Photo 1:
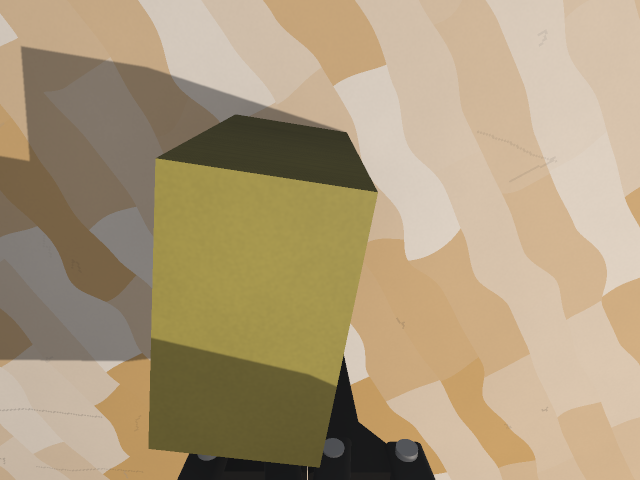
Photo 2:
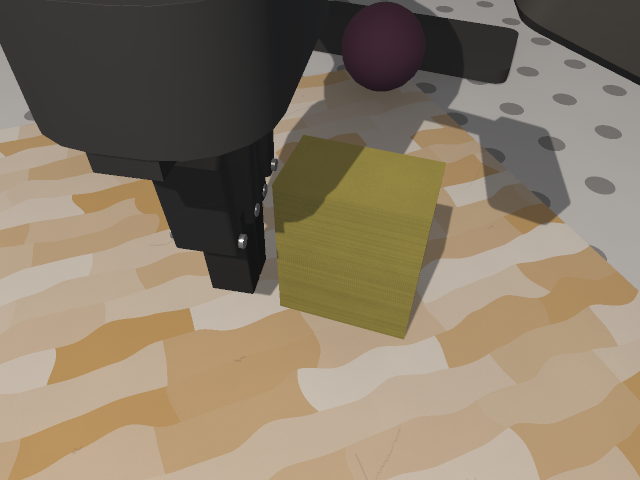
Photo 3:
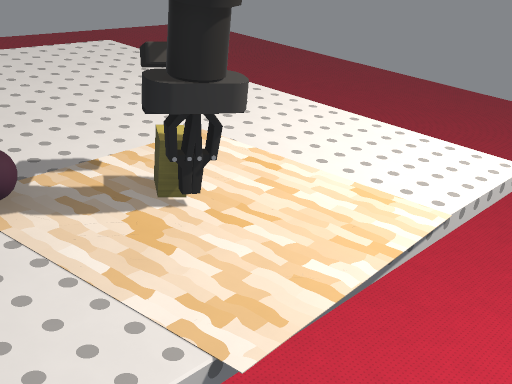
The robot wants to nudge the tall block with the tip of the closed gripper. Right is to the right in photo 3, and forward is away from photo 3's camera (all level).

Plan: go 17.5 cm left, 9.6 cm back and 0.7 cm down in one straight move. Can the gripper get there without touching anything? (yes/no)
yes
